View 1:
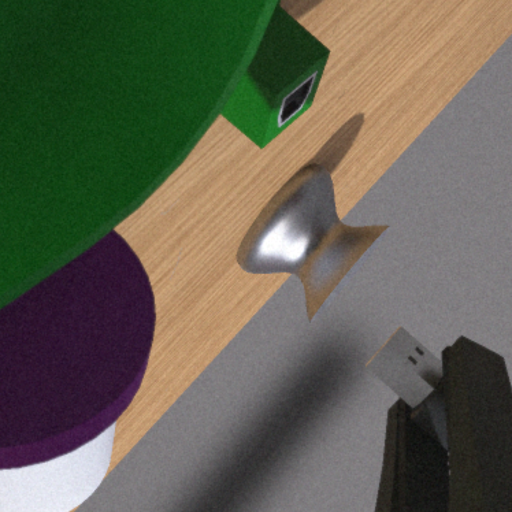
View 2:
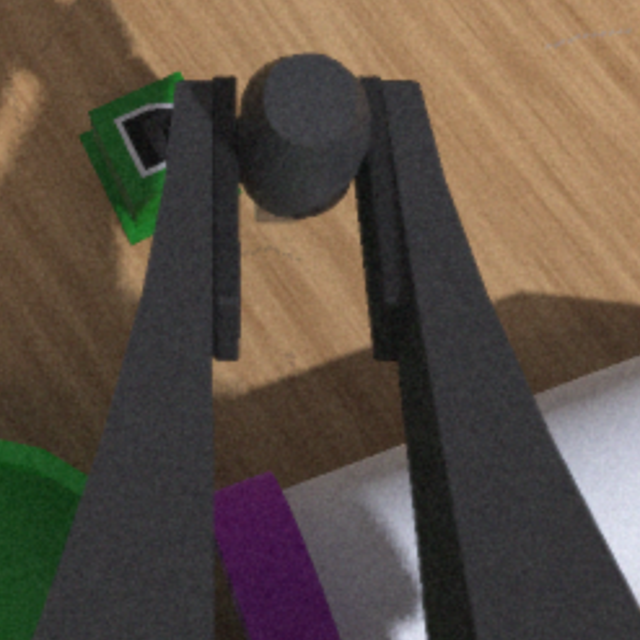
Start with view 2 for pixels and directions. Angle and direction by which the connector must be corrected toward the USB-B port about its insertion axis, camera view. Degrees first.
26° counterclockwise
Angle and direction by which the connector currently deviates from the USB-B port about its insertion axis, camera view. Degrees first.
26° clockwise
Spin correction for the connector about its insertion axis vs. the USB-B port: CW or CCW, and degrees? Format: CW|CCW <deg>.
CCW 26
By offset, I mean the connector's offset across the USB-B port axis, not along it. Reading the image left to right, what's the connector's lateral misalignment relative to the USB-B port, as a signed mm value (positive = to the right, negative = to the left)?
+17 mm
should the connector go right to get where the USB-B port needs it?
no
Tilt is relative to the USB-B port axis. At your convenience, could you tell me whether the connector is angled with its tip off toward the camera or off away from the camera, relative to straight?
Away
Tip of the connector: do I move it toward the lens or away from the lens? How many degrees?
Toward the lens, 4°
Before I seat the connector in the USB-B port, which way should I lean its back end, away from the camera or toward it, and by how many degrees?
Away from the camera, by 4 degrees.
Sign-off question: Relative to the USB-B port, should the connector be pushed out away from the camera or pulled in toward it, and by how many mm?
Out away from the camera, 20 mm
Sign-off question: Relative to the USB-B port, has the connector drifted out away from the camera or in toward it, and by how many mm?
In toward the camera, 20 mm
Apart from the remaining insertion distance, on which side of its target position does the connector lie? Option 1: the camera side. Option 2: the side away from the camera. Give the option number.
1
